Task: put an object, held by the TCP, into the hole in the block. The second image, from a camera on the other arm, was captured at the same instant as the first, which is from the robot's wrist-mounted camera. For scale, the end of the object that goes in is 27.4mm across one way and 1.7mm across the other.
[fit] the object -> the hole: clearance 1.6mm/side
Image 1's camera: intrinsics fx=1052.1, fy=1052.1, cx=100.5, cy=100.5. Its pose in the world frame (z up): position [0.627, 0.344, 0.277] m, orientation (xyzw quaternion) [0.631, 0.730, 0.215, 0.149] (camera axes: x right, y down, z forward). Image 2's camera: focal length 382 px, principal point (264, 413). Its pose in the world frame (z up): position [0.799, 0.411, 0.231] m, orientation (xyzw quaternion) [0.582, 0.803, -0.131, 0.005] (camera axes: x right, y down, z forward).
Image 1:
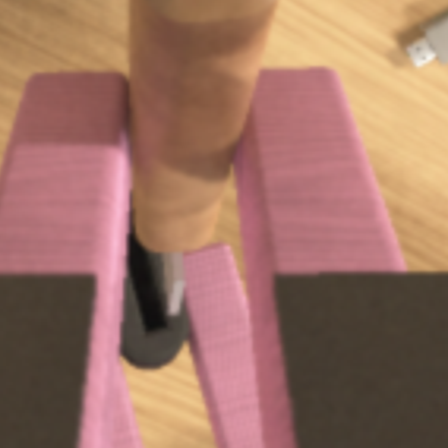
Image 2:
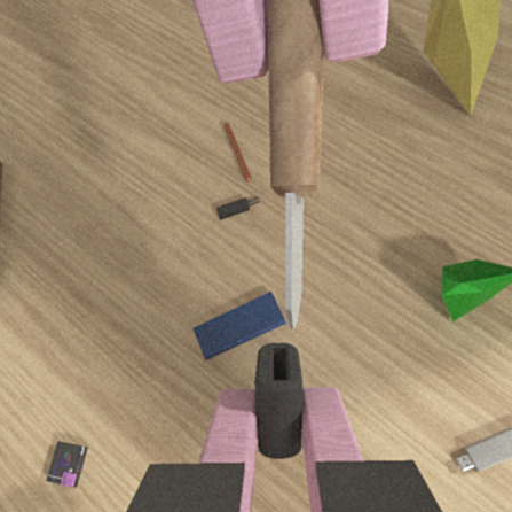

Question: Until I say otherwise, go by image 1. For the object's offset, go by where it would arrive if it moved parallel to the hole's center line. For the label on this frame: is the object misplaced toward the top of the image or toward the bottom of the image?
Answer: Bottom
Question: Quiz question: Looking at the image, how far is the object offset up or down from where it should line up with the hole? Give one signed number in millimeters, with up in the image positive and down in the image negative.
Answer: -1.0 mm
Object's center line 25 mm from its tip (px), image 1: (168, 217)
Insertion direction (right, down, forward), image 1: [0.02, 0.31, 0.95]
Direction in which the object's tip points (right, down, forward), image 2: [0.02, 0.90, 0.44]
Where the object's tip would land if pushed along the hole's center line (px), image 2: (294, 362)
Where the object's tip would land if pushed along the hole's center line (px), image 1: (162, 262)
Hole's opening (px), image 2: (279, 360)
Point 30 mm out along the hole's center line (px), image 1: (138, 229)
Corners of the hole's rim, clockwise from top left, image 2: (273, 345), (285, 345), (288, 379), (272, 379)
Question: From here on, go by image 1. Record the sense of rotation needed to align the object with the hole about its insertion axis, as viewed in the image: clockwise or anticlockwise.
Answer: anticlockwise
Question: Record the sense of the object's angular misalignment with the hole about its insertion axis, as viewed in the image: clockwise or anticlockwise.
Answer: clockwise
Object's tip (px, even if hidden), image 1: (164, 251)
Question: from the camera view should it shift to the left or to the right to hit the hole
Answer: to the left
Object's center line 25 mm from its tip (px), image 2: (295, 242)
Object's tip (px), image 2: (294, 325)
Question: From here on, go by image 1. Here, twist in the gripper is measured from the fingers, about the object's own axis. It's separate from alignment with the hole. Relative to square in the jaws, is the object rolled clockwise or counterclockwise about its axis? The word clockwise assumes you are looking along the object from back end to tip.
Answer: Counterclockwise
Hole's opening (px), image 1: (136, 257)
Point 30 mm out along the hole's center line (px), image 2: (278, 270)
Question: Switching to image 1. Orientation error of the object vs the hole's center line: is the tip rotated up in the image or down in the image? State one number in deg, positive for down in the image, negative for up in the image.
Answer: 3
